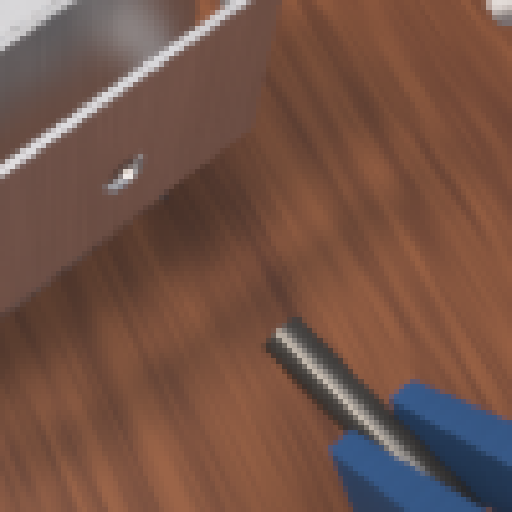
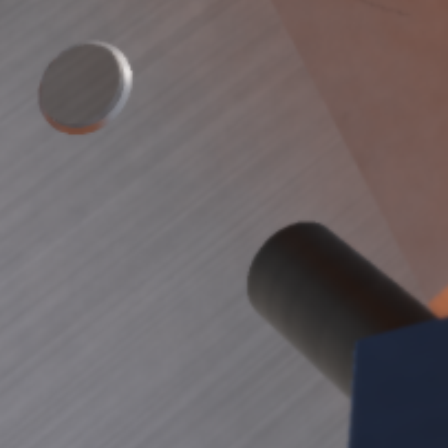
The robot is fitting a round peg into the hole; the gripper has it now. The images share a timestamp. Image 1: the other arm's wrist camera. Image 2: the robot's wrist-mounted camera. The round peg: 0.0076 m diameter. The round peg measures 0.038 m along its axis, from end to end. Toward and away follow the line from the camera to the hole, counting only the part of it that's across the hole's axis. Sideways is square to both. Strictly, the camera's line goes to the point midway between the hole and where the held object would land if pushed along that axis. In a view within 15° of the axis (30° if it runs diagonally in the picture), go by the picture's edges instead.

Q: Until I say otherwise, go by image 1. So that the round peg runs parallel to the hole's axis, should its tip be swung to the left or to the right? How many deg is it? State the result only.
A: 0.0°
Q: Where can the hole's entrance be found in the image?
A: [125, 173]
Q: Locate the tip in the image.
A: [281, 333]
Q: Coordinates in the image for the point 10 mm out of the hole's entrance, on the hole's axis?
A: [165, 214]
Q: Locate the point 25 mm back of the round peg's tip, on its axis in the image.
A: [399, 454]
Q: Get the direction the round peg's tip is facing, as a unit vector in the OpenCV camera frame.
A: [-0.61, -0.67, 0.43]
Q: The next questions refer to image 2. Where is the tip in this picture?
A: [294, 271]
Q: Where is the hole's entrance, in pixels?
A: [85, 88]
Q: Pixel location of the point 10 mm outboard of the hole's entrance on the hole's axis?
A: [133, 129]
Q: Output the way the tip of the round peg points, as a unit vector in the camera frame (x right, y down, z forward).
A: [-0.55, -0.26, 0.79]
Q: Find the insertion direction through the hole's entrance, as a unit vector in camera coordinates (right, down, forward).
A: [-0.55, -0.26, 0.79]
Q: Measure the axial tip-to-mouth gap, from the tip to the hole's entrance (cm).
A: 3.70 cm
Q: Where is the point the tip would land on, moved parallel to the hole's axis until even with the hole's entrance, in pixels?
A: [85, 88]
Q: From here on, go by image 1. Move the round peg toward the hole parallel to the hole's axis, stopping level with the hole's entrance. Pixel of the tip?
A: [125, 173]
